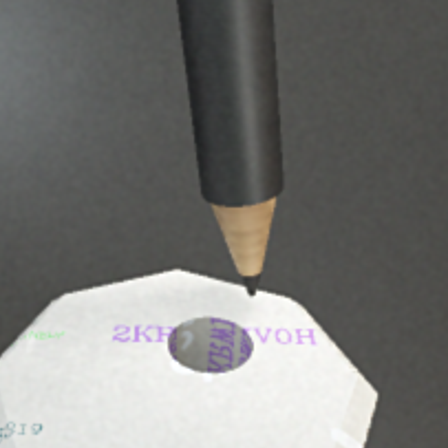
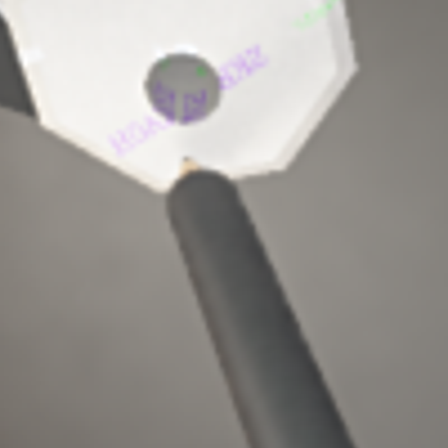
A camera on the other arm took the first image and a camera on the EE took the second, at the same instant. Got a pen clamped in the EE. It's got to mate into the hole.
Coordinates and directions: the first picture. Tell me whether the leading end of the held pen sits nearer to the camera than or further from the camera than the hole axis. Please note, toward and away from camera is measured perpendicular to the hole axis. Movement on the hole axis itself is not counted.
Further
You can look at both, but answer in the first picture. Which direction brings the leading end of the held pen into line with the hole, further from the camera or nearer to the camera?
Nearer
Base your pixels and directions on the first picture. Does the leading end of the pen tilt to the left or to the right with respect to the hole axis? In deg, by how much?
9° right
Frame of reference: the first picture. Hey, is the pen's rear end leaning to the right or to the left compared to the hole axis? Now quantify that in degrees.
9° left
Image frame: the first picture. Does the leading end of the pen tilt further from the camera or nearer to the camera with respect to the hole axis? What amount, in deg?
4° nearer
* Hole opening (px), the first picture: (210, 344)
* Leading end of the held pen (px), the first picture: (252, 294)
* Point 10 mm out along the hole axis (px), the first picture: (215, 259)
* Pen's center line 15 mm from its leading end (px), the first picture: (239, 158)
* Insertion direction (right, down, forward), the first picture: [-0.02, 0.79, 0.61]
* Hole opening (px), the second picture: (183, 88)
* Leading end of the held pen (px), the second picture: (185, 159)
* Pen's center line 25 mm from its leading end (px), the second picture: (224, 256)
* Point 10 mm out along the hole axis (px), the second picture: (181, 123)
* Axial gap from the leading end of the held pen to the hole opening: 1.3 mm
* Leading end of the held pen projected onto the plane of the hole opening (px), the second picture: (185, 154)
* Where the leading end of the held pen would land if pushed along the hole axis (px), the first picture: (251, 304)
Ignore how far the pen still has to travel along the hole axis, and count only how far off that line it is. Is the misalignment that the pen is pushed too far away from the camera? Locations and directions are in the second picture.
Yes
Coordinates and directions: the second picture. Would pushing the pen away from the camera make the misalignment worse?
Yes
